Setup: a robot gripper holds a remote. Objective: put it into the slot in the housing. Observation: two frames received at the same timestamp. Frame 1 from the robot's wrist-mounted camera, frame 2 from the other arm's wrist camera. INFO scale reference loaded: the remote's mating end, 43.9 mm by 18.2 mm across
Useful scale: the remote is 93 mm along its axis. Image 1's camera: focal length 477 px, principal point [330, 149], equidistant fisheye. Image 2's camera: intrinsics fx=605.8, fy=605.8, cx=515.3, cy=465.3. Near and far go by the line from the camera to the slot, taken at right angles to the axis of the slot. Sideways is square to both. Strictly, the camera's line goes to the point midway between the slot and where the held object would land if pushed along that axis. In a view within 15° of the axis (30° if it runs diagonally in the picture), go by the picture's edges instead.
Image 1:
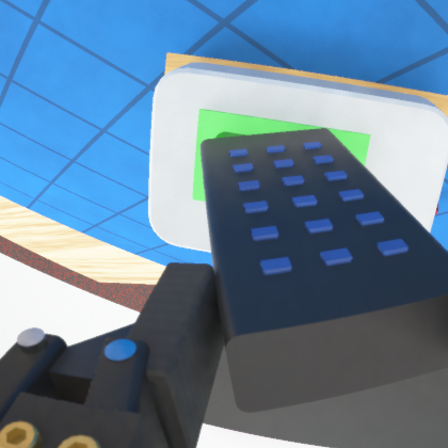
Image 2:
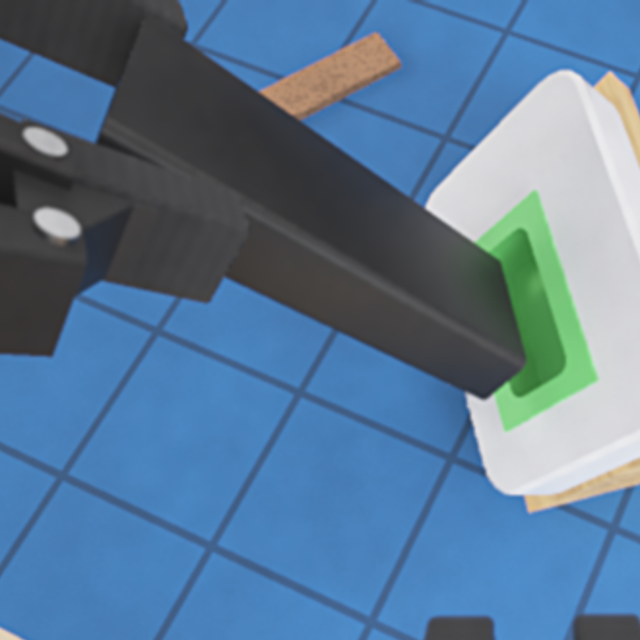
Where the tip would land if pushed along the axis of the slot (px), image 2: [508, 332]
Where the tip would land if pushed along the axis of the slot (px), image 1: [270, 152]
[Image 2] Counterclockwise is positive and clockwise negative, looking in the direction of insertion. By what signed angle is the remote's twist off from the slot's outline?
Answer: +10°
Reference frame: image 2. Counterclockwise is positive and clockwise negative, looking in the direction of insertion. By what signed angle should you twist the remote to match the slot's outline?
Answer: -10°
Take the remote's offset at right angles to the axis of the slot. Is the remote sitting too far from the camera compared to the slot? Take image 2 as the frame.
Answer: Yes
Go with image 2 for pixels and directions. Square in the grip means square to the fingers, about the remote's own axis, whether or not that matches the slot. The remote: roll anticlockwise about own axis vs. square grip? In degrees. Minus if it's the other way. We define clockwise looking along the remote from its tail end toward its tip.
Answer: 0
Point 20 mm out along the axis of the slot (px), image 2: [468, 296]
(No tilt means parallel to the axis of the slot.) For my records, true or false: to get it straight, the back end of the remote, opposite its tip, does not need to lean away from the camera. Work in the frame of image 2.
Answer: True
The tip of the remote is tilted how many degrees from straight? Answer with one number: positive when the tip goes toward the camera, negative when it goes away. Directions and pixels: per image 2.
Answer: +11°
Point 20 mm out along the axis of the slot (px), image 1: [271, 190]
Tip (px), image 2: [490, 327]
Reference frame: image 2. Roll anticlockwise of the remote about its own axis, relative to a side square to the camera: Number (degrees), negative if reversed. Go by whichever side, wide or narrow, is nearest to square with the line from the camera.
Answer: -30
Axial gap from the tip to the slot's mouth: 7.5 mm
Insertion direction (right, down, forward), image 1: [-0.01, -0.29, 0.96]
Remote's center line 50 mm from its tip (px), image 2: [329, 231]
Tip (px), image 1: [267, 159]
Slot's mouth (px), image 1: [277, 168]
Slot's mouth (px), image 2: [519, 312]
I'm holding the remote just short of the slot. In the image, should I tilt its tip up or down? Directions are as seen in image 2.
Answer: Up
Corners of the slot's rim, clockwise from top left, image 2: [474, 263], [524, 221], [570, 368], [514, 402]
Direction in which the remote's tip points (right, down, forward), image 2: [0.70, 0.28, 0.65]
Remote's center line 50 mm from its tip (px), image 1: [302, 231]
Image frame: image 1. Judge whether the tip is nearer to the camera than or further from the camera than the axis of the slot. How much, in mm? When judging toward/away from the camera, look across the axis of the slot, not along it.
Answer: Nearer, 4.8 mm
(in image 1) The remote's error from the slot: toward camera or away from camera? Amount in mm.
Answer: Toward camera, 4.8 mm.
